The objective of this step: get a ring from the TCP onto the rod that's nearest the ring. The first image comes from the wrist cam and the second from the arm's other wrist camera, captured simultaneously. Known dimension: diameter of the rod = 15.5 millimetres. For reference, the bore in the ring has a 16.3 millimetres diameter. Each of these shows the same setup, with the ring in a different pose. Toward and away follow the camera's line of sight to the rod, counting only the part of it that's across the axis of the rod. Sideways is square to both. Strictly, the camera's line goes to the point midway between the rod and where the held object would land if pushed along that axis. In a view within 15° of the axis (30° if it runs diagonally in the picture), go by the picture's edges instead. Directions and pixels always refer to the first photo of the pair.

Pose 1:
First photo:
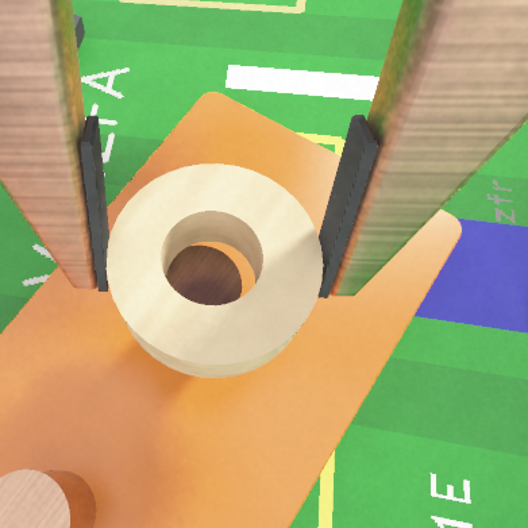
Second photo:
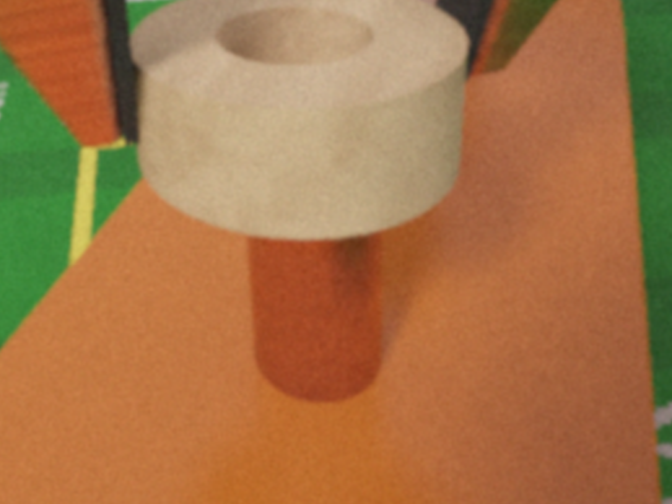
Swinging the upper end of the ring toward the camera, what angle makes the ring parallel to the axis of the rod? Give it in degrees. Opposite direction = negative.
-1
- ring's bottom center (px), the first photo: [210, 282]
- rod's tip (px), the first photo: [199, 283]
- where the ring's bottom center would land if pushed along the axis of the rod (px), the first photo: [209, 283]

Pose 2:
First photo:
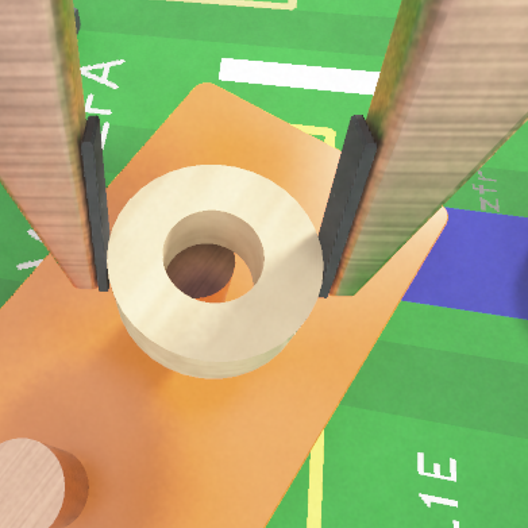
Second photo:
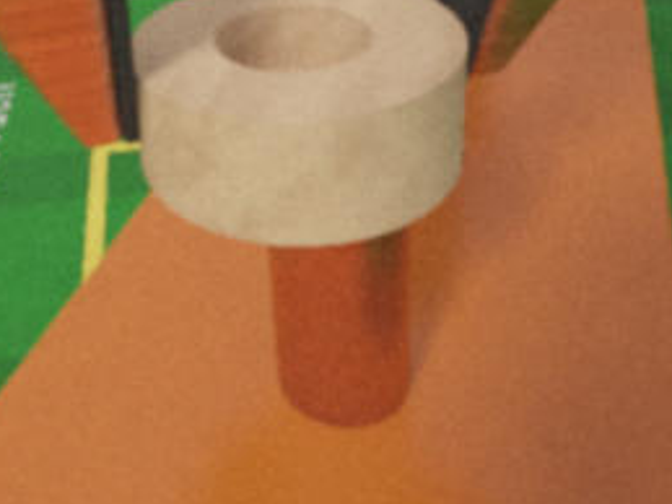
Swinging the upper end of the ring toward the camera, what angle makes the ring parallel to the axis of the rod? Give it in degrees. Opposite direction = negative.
1
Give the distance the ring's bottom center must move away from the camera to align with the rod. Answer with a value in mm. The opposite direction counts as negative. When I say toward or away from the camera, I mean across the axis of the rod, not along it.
4.6
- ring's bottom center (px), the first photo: [207, 283]
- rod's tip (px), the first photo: [193, 259]
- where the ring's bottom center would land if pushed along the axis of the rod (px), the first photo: [207, 284]

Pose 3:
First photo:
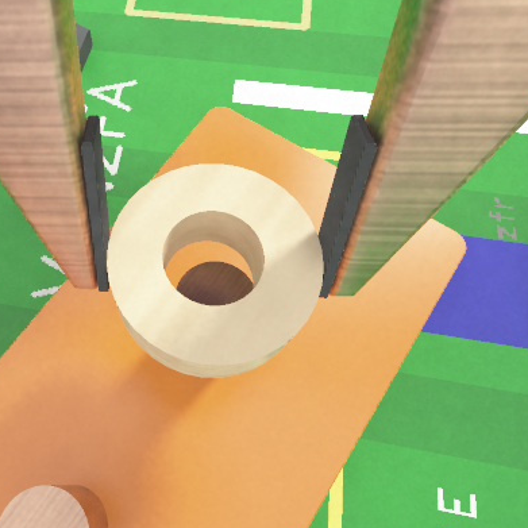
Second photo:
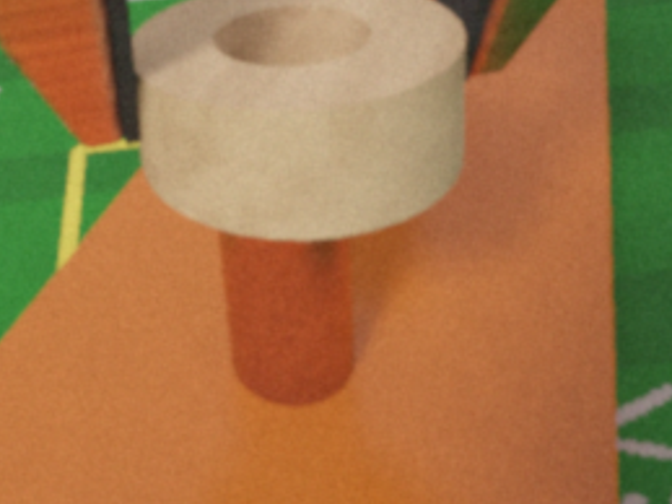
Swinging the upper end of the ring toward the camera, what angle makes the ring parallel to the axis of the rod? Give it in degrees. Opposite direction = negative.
-2
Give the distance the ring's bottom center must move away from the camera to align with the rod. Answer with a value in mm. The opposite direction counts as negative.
-1.8
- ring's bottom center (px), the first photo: [207, 282]
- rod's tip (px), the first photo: [216, 299]
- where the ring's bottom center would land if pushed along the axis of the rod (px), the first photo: [206, 287]

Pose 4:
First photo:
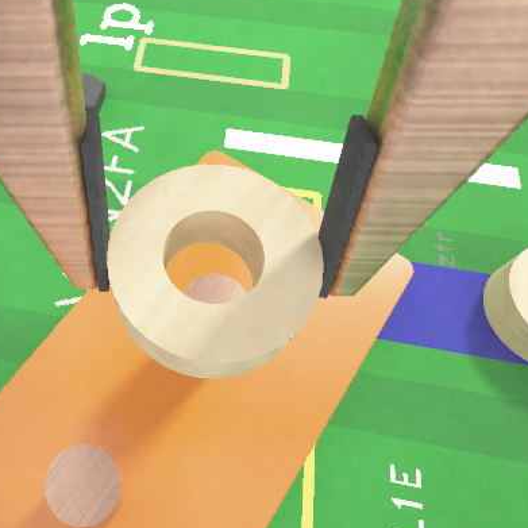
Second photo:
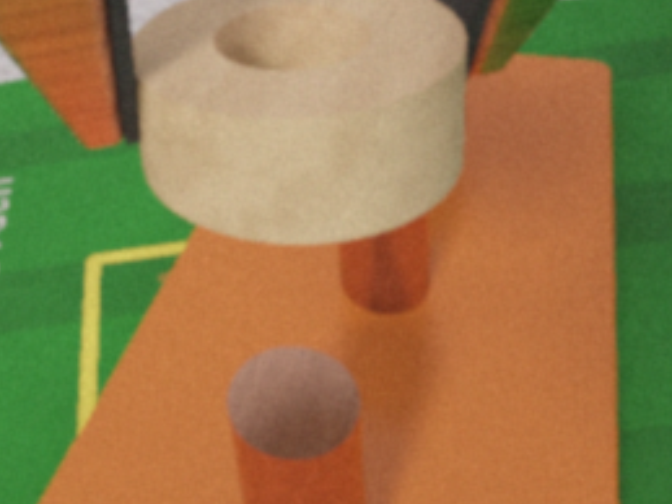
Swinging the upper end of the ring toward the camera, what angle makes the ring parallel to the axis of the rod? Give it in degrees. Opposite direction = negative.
-4
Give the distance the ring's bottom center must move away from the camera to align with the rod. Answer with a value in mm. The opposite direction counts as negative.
9.0
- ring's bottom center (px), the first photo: [207, 283]
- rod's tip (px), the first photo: [216, 303]
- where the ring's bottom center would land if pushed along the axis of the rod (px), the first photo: [193, 333]

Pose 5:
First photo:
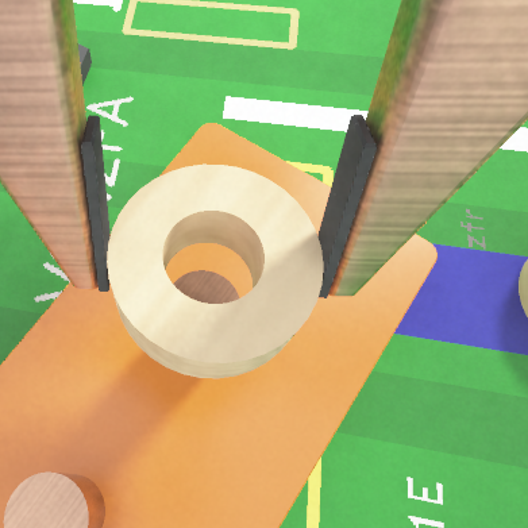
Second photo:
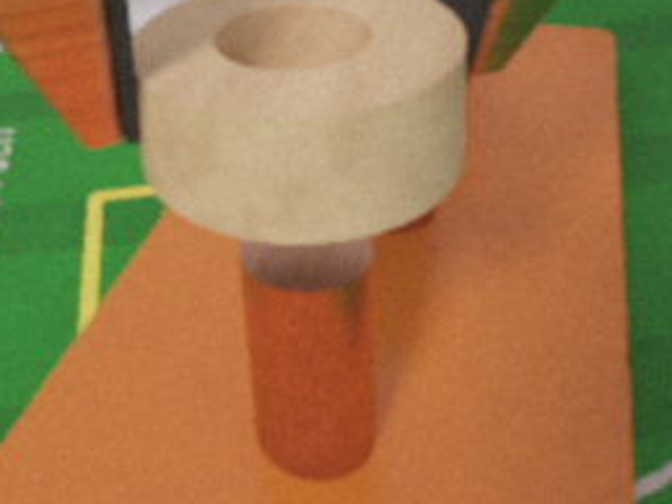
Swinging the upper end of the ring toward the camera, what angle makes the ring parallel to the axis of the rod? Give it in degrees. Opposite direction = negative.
0
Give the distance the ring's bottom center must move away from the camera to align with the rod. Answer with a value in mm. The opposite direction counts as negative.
0.0
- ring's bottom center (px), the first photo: [207, 283]
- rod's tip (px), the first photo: [203, 305]
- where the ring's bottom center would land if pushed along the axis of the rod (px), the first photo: [203, 305]
